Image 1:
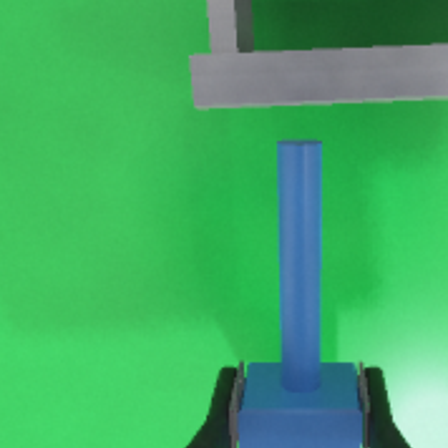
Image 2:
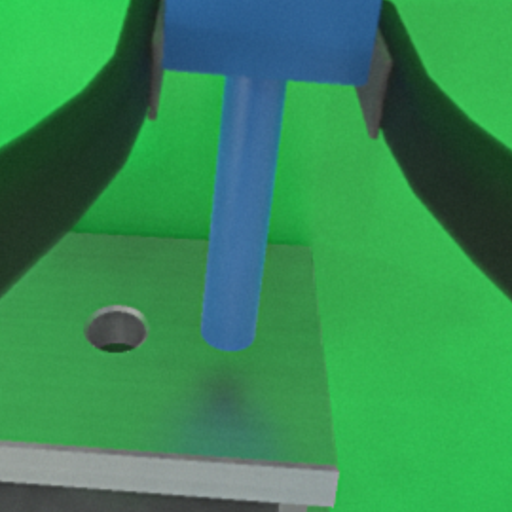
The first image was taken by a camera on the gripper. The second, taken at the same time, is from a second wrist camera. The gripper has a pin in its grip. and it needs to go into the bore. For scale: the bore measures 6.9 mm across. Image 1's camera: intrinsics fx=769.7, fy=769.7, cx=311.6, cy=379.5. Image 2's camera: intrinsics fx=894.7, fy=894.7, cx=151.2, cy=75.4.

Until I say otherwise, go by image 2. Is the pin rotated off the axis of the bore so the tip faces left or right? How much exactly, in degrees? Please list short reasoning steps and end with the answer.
Tip at (227, 332)
30 mm back along its center line: (255, 86)
If it were straight, that would be at (243, 93)
The difference has a component of 12.9 px right
At about 10.53 px/mm, that's 12.9 / 10.53 = 1.2 mm
Its tail end leans asin(1.2 / 30) = 2° that way, so its tip points left
Answer: left, 2°

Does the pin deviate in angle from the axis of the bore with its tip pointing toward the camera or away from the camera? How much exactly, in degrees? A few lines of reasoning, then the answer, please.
Tip at (227, 332)
30 mm back along its center line: (255, 86)
If it were straight, that would be at (243, 93)
The difference has a component of 7.2 px away from the camera
At about 5.06 px/mm, that's 7.2 / 5.06 = 1.4 mm
Its tail end leans asin(1.4 / 30) = 3° that way, so its tip points toward the camera
Answer: toward, 3°

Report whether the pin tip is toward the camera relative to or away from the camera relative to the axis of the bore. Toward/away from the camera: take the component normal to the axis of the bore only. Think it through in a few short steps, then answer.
Image 2: tip at (227, 332), bore at (116, 328)
Image 1: tip at (299, 142), bore at (395, 96)
Let g be the gap along the axis, d the offset away from image 2's camera, and s the offset to the right in image 2
s ≈ 12.7 mm
In image 2 it looks -0.7 mm out along the axis: 0.73 g + 0.69 d - 0.05 s = -0.7
In image 1 it looks 5.2 mm out along the axis: 1.0 g - 0.03 d = 5.2
Solving: g = 5.0 mm, d = -5.4 mm
Answer: toward
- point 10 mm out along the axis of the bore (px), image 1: (395, 173)
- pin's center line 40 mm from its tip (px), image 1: (301, 416)
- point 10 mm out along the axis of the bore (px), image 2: (115, 261)
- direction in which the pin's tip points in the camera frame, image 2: [-0.05, 0.90, 0.42]
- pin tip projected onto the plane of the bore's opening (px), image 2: (225, 365)
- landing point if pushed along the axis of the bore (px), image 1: (297, 101)

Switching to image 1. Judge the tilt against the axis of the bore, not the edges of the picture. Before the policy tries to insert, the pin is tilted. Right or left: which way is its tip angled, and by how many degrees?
Right, 2 degrees
